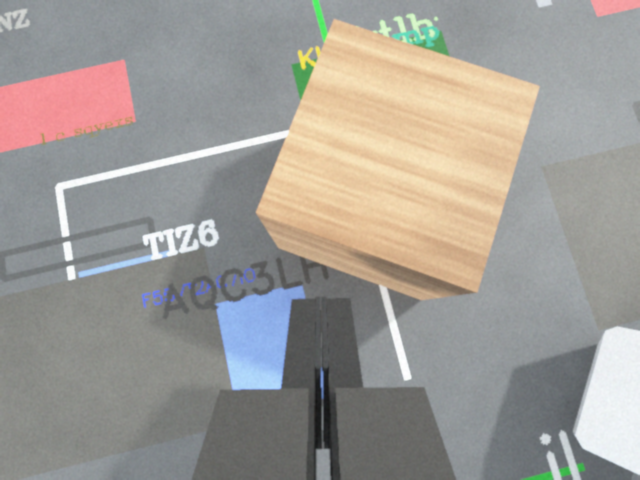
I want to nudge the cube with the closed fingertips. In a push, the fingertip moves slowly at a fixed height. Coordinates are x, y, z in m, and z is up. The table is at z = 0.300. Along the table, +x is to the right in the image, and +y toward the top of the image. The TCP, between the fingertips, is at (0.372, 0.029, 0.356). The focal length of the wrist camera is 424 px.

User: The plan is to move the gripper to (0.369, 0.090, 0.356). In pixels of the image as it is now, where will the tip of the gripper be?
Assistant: (313, 130)

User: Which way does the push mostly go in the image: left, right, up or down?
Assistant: up

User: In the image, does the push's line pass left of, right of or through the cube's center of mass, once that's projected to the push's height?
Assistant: Left of it

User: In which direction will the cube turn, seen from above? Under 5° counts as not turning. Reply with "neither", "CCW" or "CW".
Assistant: CW
